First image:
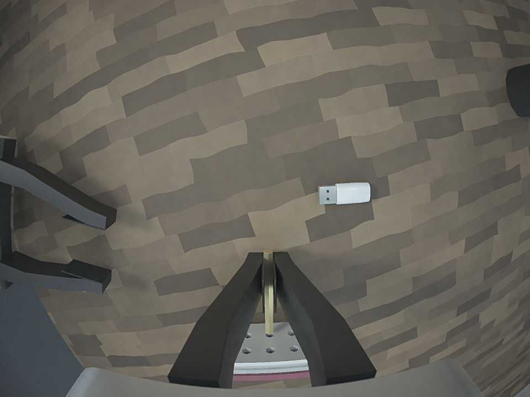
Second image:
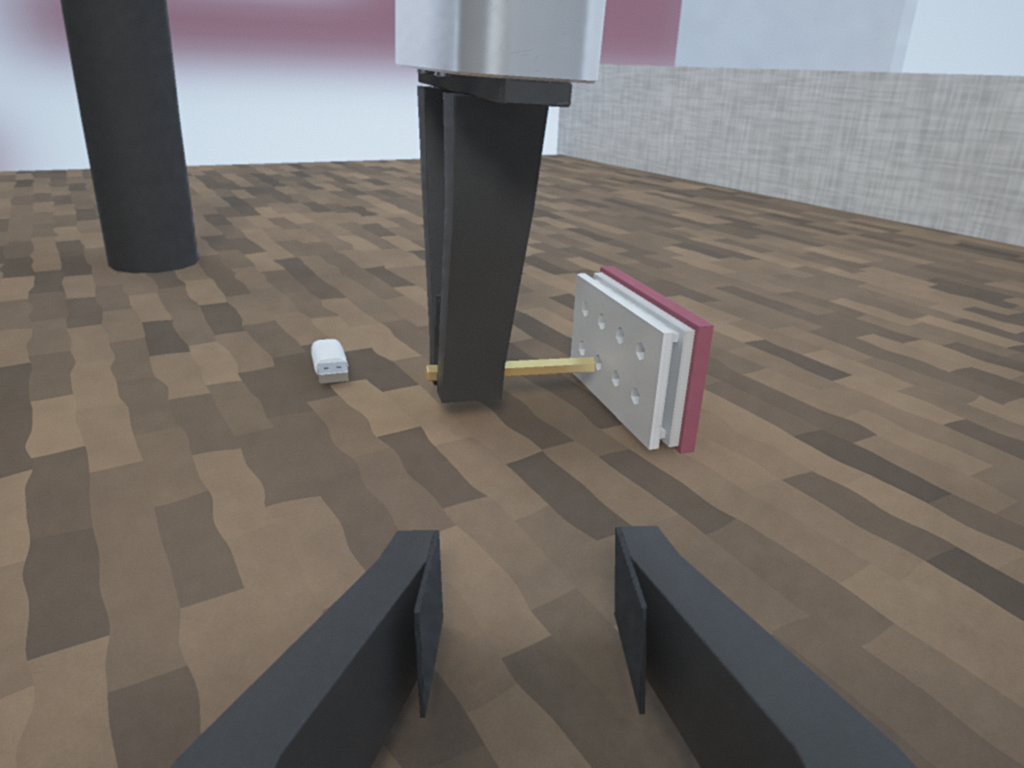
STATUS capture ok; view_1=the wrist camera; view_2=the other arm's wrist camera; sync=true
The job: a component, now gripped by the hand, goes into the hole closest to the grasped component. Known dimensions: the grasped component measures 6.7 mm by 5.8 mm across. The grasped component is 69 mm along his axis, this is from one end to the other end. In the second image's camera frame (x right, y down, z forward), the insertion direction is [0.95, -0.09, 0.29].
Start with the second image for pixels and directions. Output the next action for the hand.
Tilt the component's back end 2° toward the bottom of the picture, pivoting on its tip. Shift the component 0.07 cm toward the top of the picture. Then slide it straight in.
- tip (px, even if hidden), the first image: (269, 332)
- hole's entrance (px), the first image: (269, 334)
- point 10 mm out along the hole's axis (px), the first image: (269, 324)
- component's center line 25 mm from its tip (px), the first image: (268, 306)
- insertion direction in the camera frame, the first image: [0.05, 0.98, 0.20]
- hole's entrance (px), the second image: (598, 362)
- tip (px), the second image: (593, 364)
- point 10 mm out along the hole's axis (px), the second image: (575, 364)
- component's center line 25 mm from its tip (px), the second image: (535, 367)
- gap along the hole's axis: 0.21 cm
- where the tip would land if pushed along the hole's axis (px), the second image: (598, 364)
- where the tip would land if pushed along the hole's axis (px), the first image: (269, 334)
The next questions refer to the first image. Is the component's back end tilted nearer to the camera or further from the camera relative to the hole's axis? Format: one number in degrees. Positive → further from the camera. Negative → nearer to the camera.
-1
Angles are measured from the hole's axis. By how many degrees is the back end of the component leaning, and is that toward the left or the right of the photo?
2°, toward the right.
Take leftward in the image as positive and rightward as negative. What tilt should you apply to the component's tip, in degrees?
-2°
